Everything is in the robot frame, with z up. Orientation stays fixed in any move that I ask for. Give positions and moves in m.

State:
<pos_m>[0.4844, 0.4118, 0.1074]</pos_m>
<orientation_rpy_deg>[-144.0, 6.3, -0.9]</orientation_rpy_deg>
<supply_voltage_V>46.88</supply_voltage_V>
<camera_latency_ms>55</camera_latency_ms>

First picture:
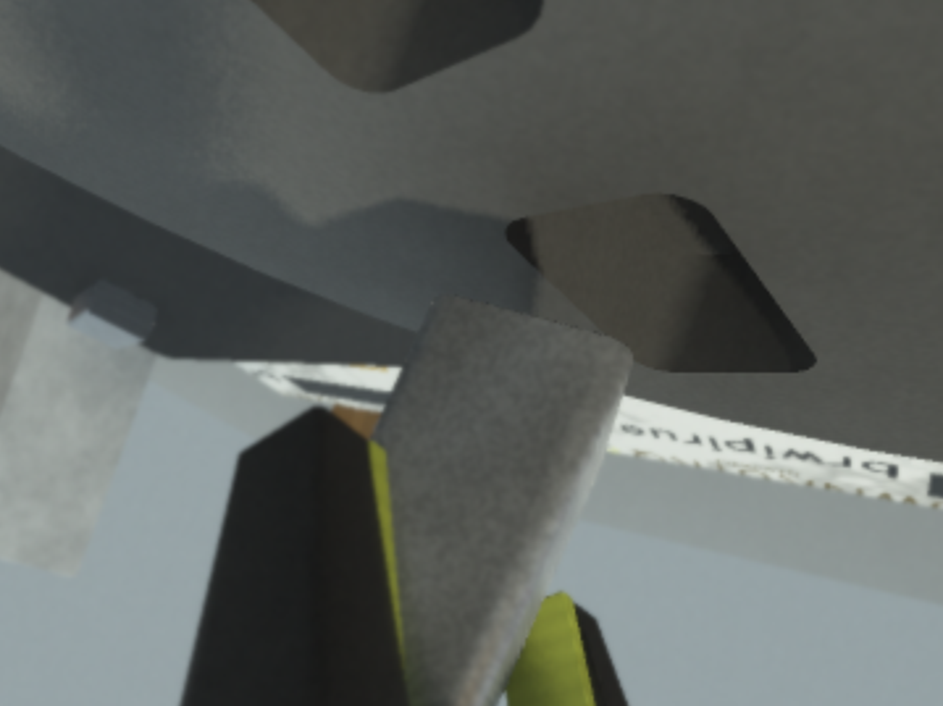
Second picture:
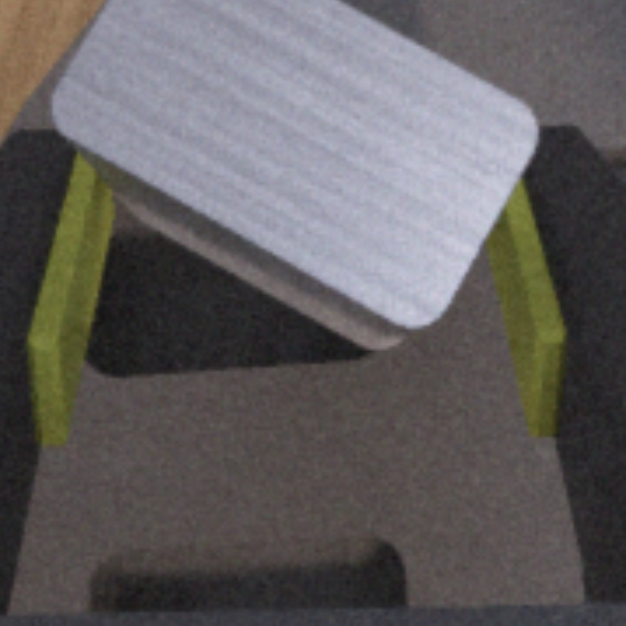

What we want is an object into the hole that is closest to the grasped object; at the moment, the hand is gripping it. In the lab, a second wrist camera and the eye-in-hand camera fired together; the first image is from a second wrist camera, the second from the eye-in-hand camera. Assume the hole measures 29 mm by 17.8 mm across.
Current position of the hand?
[0.4844, 0.4118, 0.1074]
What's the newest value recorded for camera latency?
55 ms
